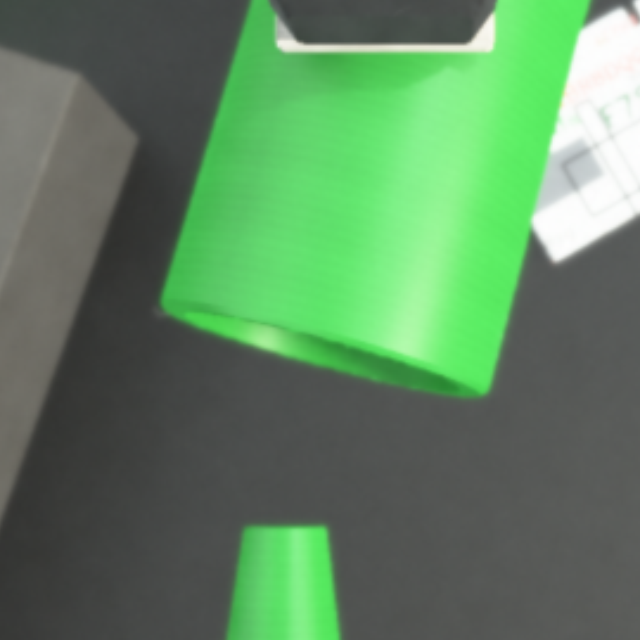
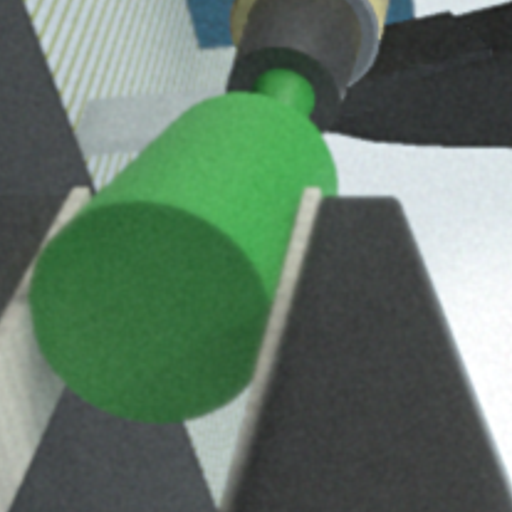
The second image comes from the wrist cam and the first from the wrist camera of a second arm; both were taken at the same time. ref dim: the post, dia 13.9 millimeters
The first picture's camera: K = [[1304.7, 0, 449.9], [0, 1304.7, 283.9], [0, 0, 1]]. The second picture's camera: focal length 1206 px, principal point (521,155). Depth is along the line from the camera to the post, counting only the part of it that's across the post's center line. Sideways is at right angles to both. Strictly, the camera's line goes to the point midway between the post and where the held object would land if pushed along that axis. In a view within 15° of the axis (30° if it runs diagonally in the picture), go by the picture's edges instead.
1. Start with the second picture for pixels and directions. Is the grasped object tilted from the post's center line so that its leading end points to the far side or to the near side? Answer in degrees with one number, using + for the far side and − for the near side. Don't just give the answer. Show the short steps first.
Leading end at (247,181)
20 mm back along its center line: (187,263)
If it were straight, that would be at (200,317)
The difference has a component of 43.0 px to the near side
At about 9.43 px/mm, that's 43.0 / 9.43 = 4.6 mm
Its rear end leans asin(4.6 / 20) = 13° that way, so its leading end points to the far side
=> +13

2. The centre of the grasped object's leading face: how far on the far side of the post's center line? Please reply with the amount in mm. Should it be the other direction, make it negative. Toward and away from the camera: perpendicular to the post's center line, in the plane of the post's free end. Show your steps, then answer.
The second picture: leading end at (247,181), post at (265,147)
The first picture: leading end at (323,353), post at (285,527)
Let g be the gap along the axis, d the offset away from the second picture's camera, and s the offset to the right in the second picture
s ≈ -0.7 mm
In the second picture it looks 3.6 mm out along the axis: 0.56 g + 0.83 d = 3.6
In the first picture it looks 9.0 mm out along the axis: 1.0 g + 0.02 d - 0.03 s = 9.0
Solving: g = 9.0 mm, d = -1.7 mm
=> -1.7

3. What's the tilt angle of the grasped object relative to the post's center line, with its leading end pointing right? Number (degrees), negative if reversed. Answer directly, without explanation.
+7
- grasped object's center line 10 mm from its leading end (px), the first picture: (374,175)
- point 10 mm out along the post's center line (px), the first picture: (288,334)
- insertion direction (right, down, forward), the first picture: [0.00, 0.99, -0.14]
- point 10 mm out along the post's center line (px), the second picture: (247,203)
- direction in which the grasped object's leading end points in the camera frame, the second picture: [0.02, -0.31, 0.95]
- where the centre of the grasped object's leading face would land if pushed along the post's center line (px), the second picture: (264,132)
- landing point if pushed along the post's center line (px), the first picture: (321,527)

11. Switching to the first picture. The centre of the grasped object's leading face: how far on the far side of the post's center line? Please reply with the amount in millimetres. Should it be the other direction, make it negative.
-0.2
